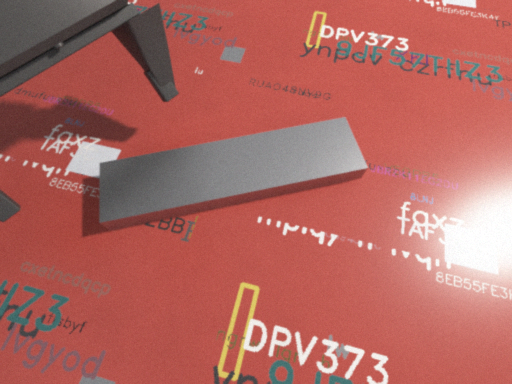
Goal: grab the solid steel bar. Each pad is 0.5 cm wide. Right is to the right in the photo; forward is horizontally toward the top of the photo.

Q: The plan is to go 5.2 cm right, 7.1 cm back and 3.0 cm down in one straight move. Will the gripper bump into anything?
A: Yes.
